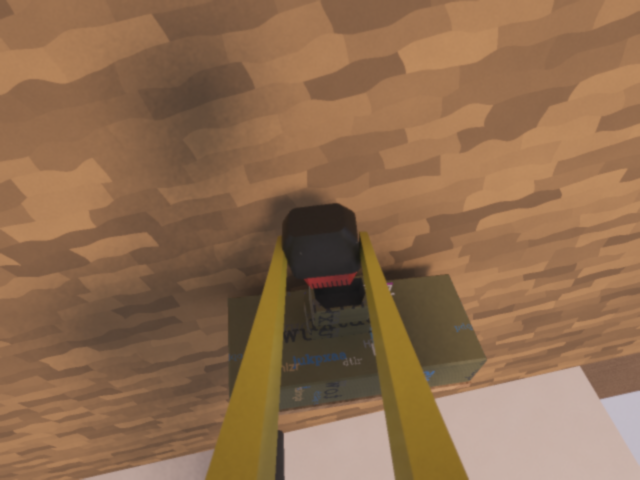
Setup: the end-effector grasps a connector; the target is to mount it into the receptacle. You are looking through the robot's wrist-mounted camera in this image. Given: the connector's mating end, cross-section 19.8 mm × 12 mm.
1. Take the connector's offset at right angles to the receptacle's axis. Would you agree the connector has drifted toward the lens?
Yes
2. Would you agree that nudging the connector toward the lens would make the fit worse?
Yes
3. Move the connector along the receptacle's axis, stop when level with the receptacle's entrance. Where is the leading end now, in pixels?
[327, 297]
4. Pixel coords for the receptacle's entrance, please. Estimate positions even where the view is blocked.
[340, 293]
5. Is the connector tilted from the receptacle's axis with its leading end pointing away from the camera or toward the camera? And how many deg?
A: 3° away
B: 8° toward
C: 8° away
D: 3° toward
C
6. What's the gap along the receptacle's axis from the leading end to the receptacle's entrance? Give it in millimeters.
17.3 mm
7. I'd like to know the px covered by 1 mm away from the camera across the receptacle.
2.1
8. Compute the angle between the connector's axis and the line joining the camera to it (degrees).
30°
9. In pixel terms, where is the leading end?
[329, 272]
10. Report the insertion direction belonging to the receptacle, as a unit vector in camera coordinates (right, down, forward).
[-0.04, 0.65, 0.76]
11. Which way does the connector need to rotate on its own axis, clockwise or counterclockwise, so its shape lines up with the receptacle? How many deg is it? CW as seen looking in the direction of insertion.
counterclockwise, 7°
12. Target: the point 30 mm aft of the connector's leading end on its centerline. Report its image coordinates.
[317, 223]
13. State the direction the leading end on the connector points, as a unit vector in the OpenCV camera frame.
[0.15, 0.55, 0.82]
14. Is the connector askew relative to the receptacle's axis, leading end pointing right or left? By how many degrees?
right, 10°
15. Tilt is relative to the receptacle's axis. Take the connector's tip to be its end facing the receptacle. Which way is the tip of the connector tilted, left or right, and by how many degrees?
Right, 10 degrees
